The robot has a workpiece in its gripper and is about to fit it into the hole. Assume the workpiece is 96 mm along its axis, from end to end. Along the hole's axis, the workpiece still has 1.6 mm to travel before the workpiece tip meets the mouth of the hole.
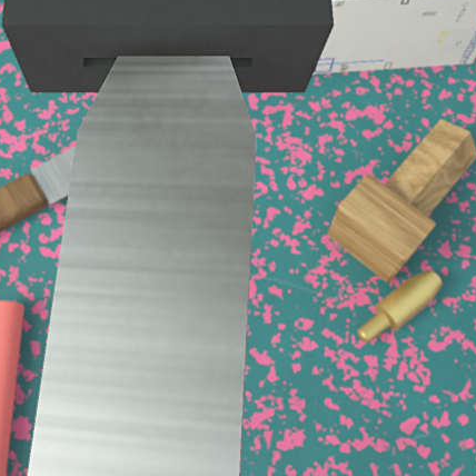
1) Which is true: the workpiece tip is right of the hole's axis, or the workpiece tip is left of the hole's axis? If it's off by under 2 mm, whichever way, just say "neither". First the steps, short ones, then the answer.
Tip at [173, 57], hole at [167, 62]
Gap along the axis ≈ 1.6 mm
Pushed straight in, it lands at [173, 43]
Its miss has a component of 5.3 px right
Scale that way ≈ 10.04 px/mm
Offset = 5.3 / 10.04 = 0.5 mm
Answer: neither

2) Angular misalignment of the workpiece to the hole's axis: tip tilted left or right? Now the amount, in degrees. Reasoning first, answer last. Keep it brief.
Tip at [173, 57]
30 mm back along its center line: [141, 384]
If it were straight, that would be at [174, 386]
The difference has a component of 32.5 px left
At about 12.25 px/mm, that's 32.5 / 12.25 = 2.7 mm
Its tail end leans asin(2.7 / 30) = 5° that way, so its tip points right
Answer: Right, 5 degrees

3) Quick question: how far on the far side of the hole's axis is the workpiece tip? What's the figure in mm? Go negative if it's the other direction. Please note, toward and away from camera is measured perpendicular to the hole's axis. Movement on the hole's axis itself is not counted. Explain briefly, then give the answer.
Tip at [173, 57], hole at [167, 62]
Gap along the axis ≈ 1.6 mm
Pushed straight in, it lands at [173, 43]
Its miss has a component of 19.3 px towards the camera
Scale that way ≈ 4.61 px/mm
Offset = 19.3 / 4.61 = 4.2 mm
Answer: -4.2

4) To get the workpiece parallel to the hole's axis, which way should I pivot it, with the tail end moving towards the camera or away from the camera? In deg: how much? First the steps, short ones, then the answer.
If it were straight, the workpiece would be seen about 63° from end-on
It's seen about 62° from end-on
Its tail end leans 63 - 62 = 1° towards the camera, so its tip points away from the camera
Answer: Away, 1 degree

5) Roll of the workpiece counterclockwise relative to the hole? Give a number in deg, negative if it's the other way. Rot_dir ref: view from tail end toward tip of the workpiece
10

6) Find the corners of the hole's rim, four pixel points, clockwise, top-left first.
[81, 57], [254, 57], [252, 67], [83, 67]

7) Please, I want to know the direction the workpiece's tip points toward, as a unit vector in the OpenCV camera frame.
[0.09, -0.93, 0.37]

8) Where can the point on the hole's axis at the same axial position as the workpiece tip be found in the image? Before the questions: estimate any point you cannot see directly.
[167, 76]

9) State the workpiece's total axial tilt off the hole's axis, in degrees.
5 degrees
